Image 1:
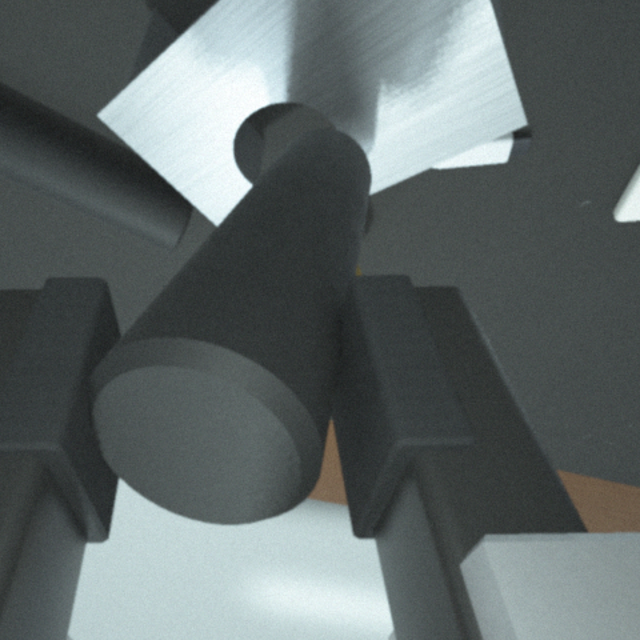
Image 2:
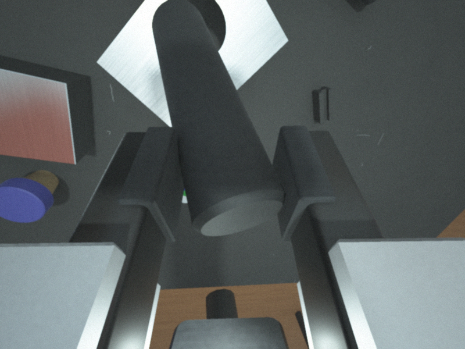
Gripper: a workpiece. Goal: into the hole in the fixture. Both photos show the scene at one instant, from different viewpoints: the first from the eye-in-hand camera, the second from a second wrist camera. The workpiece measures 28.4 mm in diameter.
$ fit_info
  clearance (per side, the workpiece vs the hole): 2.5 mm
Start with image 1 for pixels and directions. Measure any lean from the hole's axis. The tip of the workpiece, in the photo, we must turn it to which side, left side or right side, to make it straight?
left
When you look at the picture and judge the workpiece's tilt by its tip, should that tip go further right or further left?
The tip should go further left.
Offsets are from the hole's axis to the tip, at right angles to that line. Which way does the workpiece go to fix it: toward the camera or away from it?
Away from the camera, 1 mm.
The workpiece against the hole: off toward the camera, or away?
toward the camera
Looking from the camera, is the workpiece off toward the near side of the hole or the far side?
Near side
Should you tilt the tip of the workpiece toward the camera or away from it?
toward
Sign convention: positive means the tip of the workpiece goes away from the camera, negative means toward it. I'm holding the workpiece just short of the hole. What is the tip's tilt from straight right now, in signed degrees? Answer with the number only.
27
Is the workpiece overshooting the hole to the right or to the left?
right
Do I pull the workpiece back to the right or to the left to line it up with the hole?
left
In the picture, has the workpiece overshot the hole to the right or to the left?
It has overshot to the right.
